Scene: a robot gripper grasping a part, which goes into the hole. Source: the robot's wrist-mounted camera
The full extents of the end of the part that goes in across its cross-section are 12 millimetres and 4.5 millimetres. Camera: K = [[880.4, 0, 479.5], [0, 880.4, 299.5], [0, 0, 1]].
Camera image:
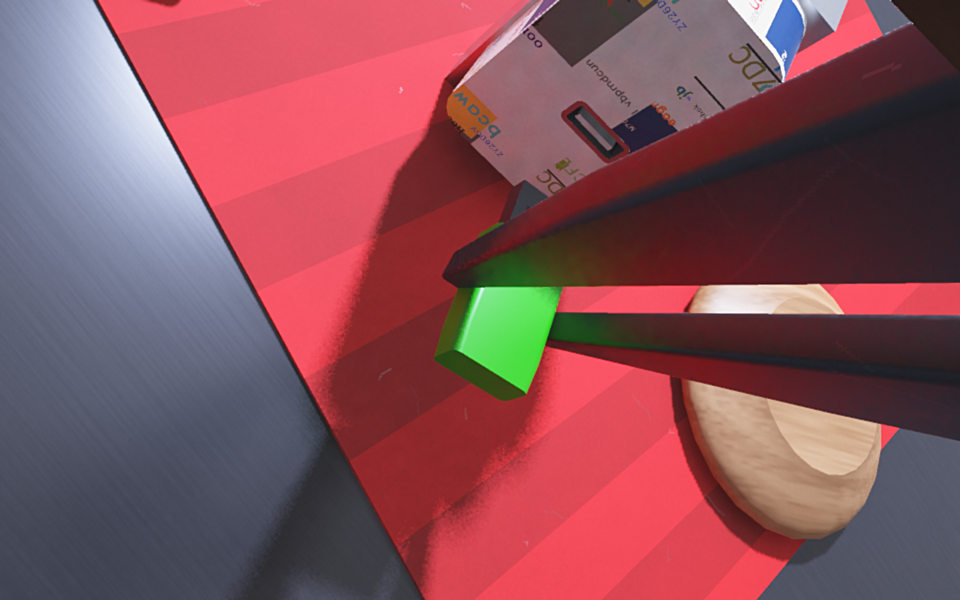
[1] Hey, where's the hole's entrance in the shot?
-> (595, 133)
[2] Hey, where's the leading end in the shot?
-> (542, 200)
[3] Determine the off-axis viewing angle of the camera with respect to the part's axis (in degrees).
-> 53°
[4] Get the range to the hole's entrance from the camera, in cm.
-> 17.7 cm
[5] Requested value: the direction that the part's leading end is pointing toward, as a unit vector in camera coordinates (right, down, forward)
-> [0.30, -0.82, 0.49]
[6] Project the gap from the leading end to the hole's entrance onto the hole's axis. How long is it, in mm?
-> 18 mm
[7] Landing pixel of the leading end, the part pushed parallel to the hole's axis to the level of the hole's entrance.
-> (577, 142)
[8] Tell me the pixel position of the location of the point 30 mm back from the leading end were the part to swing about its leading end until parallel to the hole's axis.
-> (472, 315)
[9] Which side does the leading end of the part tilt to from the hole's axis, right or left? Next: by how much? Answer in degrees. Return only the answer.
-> left, 10°
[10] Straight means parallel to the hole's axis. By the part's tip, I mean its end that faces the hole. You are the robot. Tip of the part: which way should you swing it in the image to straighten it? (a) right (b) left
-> a
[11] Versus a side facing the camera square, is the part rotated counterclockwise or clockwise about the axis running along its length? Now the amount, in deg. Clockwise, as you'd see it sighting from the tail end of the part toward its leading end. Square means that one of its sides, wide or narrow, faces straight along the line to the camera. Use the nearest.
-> clockwise, 27°
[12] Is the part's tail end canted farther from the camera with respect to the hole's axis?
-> yes
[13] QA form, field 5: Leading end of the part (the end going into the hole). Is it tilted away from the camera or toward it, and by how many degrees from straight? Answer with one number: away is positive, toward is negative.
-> -3°
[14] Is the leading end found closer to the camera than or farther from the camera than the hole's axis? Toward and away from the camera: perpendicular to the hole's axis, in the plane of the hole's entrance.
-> farther
